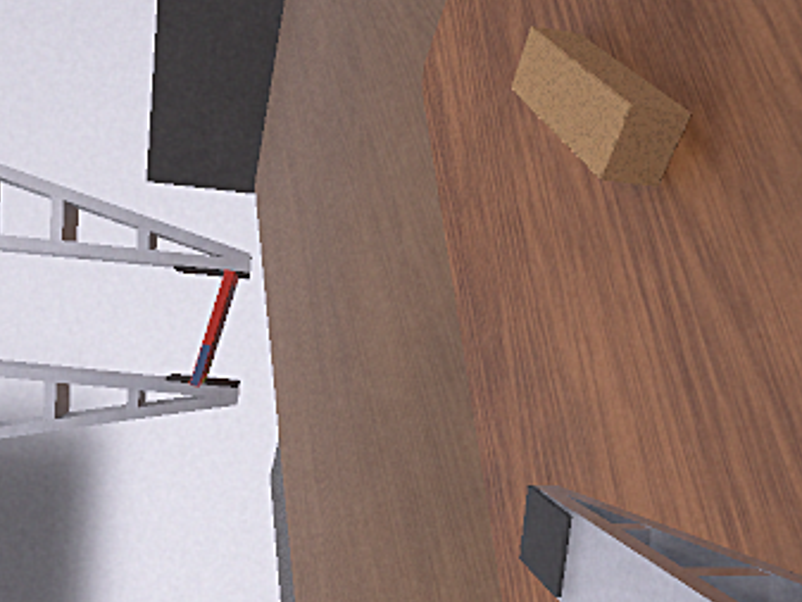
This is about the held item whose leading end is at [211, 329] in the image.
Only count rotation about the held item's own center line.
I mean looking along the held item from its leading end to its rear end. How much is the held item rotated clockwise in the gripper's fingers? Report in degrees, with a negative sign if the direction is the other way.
13

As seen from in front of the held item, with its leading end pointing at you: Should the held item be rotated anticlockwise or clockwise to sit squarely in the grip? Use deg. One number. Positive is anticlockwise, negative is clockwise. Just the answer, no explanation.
13

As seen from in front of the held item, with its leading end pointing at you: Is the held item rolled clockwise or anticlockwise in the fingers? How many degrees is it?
13° clockwise

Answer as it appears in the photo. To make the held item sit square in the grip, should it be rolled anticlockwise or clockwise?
anticlockwise
